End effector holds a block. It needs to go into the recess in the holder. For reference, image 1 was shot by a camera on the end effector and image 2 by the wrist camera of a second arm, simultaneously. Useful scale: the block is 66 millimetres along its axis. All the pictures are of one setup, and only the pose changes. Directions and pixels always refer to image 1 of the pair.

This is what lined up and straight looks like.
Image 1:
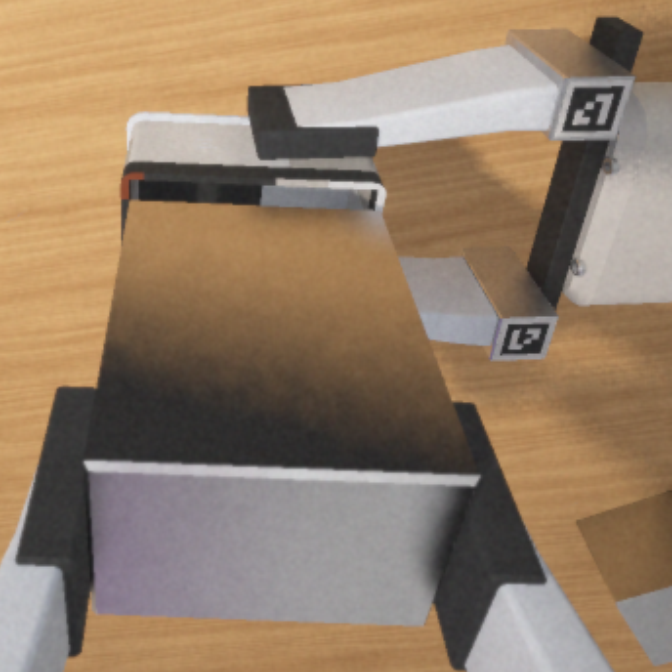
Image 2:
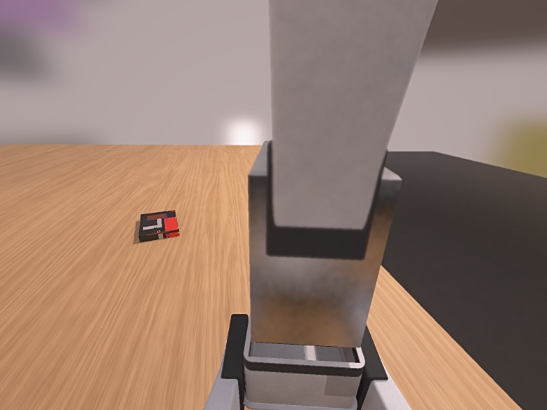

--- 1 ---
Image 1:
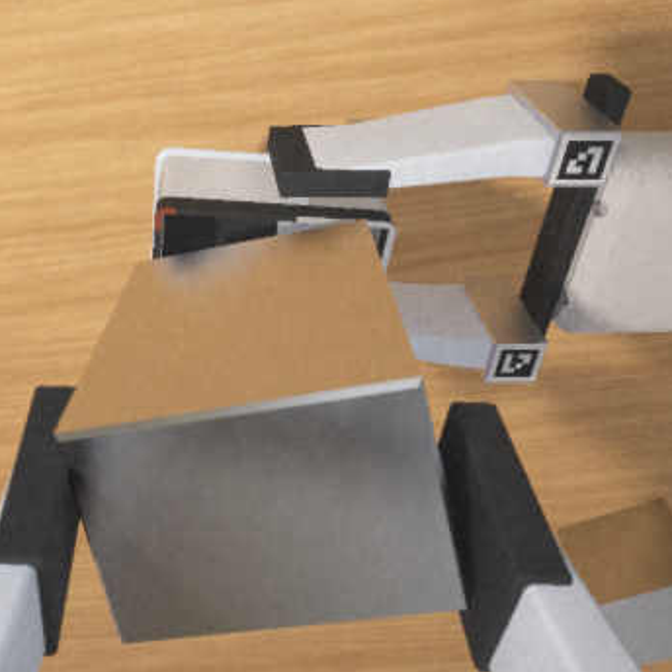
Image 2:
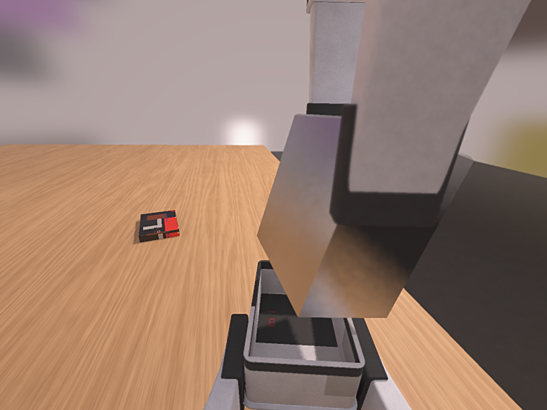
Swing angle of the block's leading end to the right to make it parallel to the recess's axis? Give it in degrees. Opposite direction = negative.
-4

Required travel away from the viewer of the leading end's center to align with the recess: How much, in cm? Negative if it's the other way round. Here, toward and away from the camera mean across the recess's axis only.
0.47

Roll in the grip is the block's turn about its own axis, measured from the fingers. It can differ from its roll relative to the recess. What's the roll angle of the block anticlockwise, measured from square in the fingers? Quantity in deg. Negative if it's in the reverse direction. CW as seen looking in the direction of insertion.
17

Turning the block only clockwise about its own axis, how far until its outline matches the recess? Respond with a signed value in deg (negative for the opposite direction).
19

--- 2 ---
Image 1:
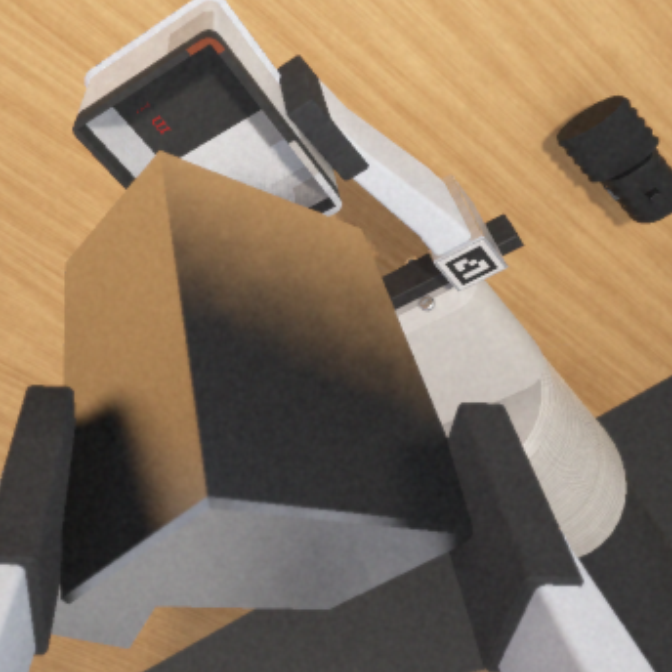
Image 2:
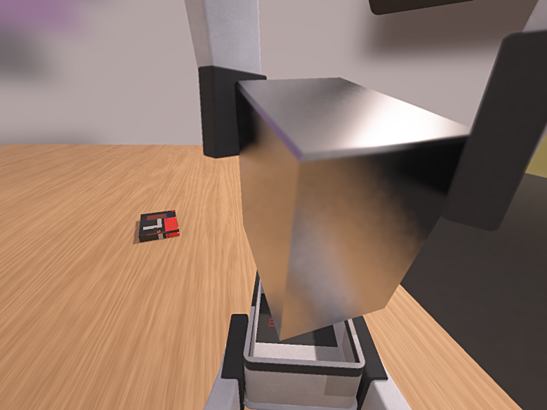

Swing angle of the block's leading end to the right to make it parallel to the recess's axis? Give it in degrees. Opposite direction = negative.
9

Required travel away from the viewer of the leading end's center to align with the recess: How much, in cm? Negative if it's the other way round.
-0.31

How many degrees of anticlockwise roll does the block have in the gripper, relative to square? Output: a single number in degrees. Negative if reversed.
-33

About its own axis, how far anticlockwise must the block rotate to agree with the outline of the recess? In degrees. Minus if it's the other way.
-20

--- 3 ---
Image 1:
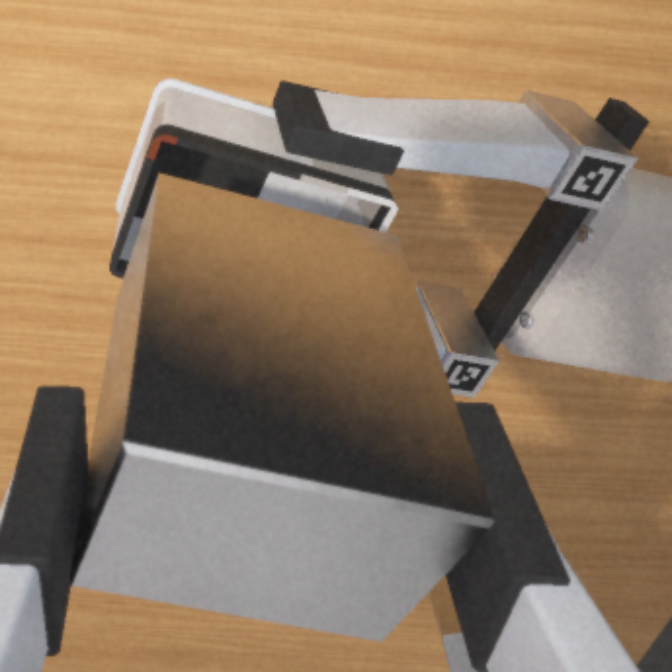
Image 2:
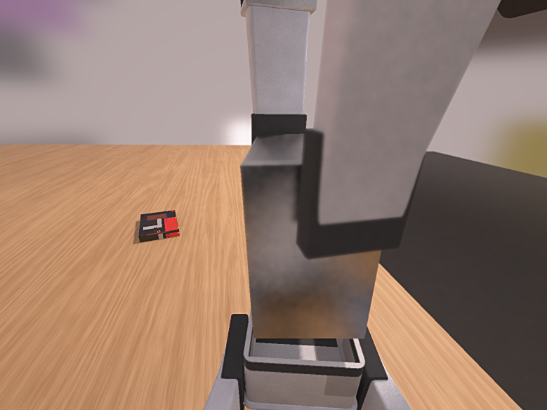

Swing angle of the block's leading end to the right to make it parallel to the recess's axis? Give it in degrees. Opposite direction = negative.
-1

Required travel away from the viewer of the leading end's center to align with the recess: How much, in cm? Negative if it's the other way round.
0.02

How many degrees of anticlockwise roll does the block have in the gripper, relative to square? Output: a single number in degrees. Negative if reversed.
-15

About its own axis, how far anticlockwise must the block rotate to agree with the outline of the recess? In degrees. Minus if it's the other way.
-1
